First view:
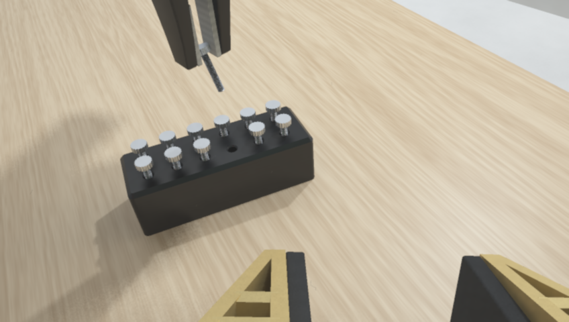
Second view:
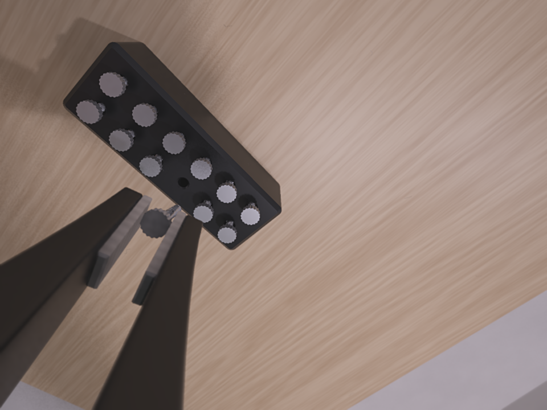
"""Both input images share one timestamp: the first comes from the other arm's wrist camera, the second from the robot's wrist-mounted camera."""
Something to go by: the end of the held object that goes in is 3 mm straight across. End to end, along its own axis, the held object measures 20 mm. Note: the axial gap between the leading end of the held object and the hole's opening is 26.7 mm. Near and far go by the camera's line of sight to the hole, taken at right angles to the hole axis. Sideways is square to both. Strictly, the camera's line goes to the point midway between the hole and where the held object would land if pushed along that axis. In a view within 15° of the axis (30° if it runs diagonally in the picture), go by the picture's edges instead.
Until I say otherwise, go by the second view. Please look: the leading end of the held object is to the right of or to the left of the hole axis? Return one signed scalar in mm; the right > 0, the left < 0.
+2.7
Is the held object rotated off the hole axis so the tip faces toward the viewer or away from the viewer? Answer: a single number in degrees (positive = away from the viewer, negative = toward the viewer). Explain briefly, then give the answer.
If it were straight, the held object would be seen about 32° from end-on
It's seen about 18° from end-on
Its back end leans 32 - 18 = 14° toward the viewer, so its tip points away from the viewer
=> +14
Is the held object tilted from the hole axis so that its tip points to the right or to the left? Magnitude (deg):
right, 8°
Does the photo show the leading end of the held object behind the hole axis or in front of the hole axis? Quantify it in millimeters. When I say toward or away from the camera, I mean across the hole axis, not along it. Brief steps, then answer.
The second view: tip at (176, 209), hole at (182, 183)
The first view: tip at (221, 90), hole at (232, 148)
Let g be the gap along the axis, d the offset away from the second view's camera, and s the offset to the right in the second view
s ≈ 2.7 mm
In the second view it looks 7.7 mm out along the axis: 0.46 g + 0.89 d - 0.02 s = 7.7
In the first view it looks 24.3 mm out along the axis: 0.78 g - 0.57 d + 0.27 s = 24.3
Solving: g = 26.6 mm, d = -5.0 mm
=> in front, 5.0 mm
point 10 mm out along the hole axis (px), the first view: (228, 130)
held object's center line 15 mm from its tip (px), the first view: (205, 58)
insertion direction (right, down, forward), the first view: [0.07, 0.74, 0.66]
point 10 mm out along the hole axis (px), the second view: (175, 194)
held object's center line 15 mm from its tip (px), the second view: (161, 219)
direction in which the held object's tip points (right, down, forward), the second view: [-0.03, -0.17, 0.99]
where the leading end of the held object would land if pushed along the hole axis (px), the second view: (195, 176)
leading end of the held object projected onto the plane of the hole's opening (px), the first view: (231, 140)
